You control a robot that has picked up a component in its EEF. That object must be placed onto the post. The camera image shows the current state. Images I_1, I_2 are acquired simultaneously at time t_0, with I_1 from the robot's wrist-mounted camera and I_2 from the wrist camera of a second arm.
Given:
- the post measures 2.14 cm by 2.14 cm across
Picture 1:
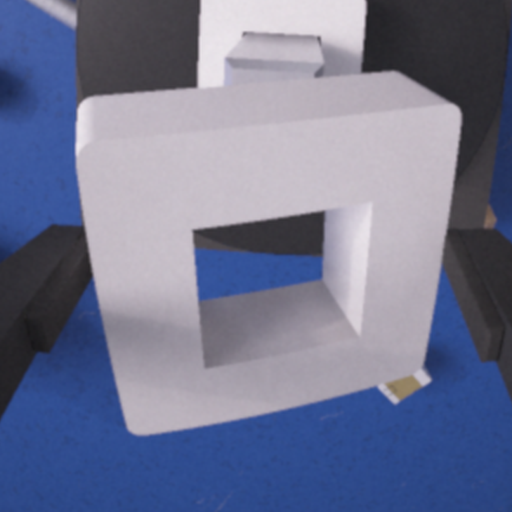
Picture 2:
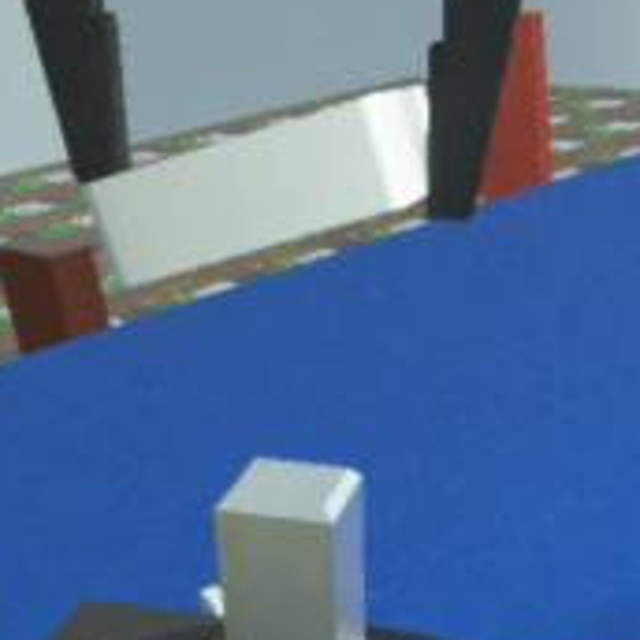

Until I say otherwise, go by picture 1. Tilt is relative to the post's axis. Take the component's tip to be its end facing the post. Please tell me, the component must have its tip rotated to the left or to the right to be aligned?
To the right.

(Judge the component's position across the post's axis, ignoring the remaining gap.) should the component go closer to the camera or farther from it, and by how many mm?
closer to the camera, 9.8 mm

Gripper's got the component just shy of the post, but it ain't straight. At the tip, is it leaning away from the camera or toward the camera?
Toward

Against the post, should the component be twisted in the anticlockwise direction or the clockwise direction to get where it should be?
clockwise
